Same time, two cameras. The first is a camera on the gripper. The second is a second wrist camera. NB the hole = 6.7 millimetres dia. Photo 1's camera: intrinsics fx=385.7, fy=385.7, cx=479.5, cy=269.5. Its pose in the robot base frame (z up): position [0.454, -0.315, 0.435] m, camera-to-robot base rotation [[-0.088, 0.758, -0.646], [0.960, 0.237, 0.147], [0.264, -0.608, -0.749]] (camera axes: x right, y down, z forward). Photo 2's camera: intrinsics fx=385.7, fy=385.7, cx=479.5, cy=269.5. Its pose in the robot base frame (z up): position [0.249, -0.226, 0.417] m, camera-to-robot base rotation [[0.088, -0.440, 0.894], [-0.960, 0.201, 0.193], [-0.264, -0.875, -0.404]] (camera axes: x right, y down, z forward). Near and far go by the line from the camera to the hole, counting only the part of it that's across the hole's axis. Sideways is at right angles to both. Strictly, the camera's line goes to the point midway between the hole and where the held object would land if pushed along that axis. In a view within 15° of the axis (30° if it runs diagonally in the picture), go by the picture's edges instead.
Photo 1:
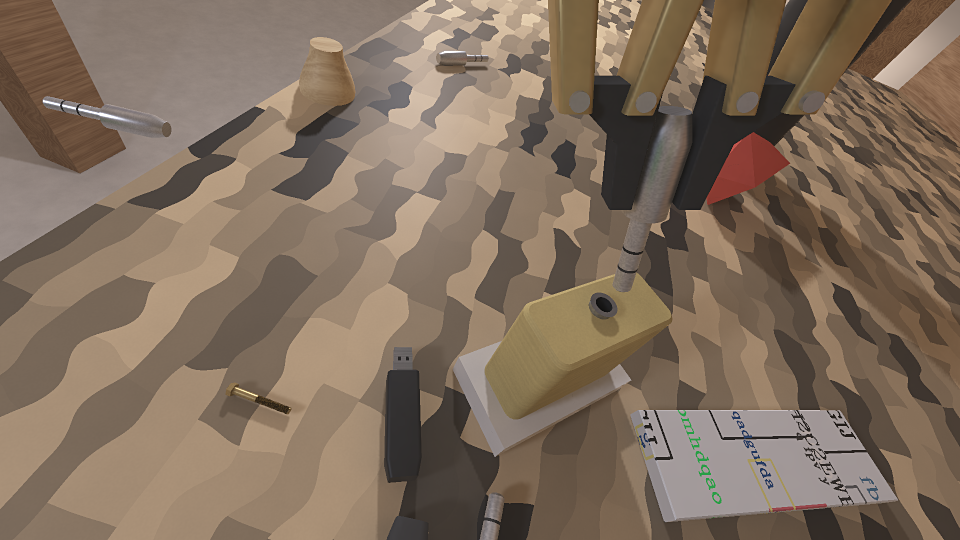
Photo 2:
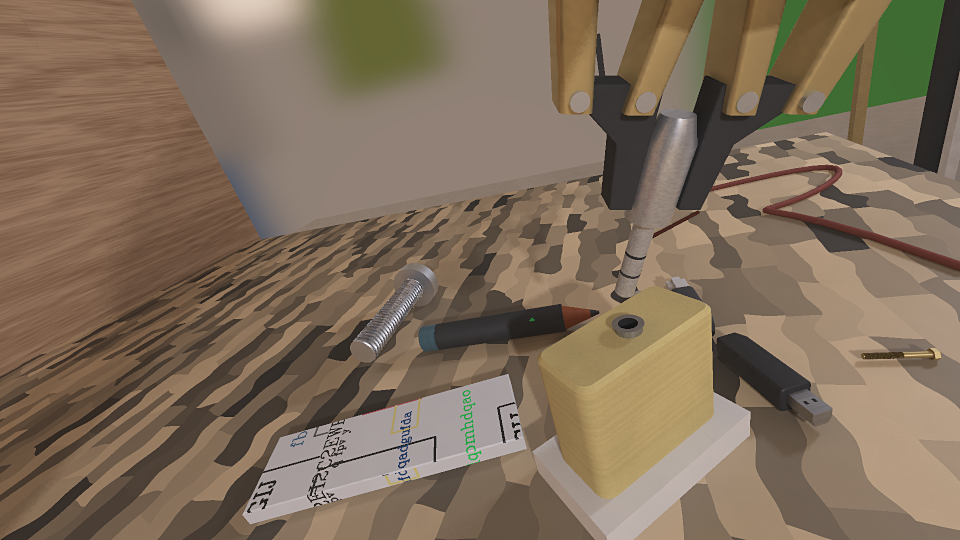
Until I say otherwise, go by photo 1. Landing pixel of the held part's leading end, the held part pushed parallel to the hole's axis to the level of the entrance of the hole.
(604, 306)
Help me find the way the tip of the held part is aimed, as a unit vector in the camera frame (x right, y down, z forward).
[0.00, 0.79, 0.61]
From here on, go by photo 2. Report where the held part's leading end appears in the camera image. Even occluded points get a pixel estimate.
(623, 293)
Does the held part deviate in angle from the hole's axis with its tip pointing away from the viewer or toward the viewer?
away
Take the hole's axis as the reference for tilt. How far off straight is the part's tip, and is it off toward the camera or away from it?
9°, away from the camera
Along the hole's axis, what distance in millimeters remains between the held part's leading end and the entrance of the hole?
11.9 mm
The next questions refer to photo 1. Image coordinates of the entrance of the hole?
(604, 304)
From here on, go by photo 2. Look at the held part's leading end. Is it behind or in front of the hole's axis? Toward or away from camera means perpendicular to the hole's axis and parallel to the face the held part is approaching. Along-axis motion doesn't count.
behind
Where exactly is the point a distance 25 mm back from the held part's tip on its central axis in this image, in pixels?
(642, 231)
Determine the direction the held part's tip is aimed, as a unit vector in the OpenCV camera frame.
[0.00, 0.79, 0.61]
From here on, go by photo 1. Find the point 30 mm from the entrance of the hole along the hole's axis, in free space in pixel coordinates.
(652, 253)
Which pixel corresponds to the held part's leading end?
(621, 288)
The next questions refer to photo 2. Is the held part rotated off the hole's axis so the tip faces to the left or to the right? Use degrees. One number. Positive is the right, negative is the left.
-18
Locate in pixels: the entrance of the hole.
(627, 323)
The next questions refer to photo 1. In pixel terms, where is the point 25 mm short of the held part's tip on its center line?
(639, 226)
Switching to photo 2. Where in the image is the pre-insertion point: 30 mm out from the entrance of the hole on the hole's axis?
(617, 246)
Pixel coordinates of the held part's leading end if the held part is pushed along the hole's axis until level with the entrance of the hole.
(627, 321)
